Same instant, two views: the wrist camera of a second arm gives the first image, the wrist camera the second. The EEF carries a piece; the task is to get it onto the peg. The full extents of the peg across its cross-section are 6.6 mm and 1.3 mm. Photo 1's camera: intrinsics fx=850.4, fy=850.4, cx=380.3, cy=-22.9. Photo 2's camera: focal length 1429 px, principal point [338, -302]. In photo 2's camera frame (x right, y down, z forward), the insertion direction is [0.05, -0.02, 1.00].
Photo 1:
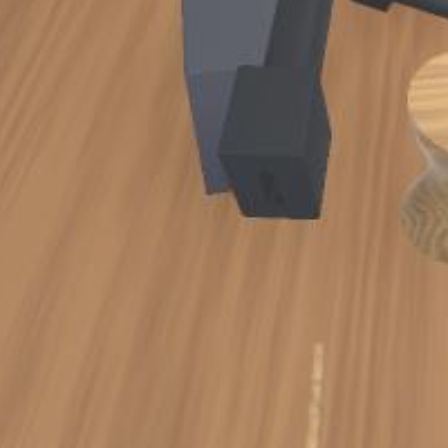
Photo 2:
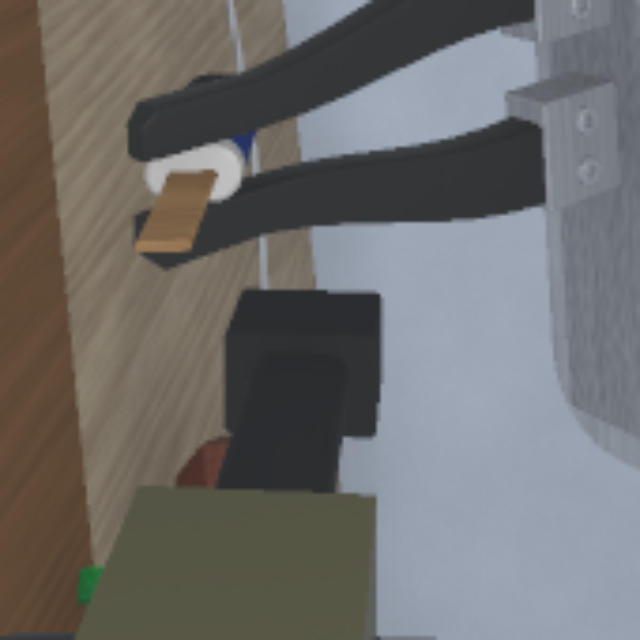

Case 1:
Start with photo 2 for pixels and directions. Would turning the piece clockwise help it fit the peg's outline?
No.
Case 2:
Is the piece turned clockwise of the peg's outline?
Yes.
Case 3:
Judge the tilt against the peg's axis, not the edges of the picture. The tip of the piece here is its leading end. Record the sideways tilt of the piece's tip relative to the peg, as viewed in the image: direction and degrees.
Right, 2°
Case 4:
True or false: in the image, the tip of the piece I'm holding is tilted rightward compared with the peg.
True
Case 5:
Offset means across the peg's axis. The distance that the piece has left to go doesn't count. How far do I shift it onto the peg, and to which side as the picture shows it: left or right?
18.2 mm to the left
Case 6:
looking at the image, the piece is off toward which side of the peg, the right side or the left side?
the right side
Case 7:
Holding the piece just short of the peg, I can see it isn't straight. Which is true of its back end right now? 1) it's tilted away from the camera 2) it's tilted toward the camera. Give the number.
2
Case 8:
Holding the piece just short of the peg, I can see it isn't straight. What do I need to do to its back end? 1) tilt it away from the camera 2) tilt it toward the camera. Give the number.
1
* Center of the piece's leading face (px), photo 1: [270, 188]
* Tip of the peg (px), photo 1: [320, 351]
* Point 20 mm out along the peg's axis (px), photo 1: [330, 198]
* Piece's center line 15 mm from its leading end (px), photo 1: [290, 81]
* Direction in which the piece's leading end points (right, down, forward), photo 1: [-0.08, 0.73, -0.68]
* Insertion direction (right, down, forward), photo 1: [-0.02, 0.75, -0.66]
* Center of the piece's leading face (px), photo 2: [310, 335]
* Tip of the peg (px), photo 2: [163, 246]
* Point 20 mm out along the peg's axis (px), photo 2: [129, 326]
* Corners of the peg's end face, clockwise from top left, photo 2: [134, 241], [190, 239], [191, 250], [135, 253]
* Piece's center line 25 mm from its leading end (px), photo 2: [284, 451]
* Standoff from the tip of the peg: 12.2 mm
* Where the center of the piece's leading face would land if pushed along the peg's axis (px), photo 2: [317, 286]
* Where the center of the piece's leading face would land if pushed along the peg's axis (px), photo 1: [257, 295]
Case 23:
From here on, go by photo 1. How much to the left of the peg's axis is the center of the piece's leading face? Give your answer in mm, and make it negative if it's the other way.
+7.5
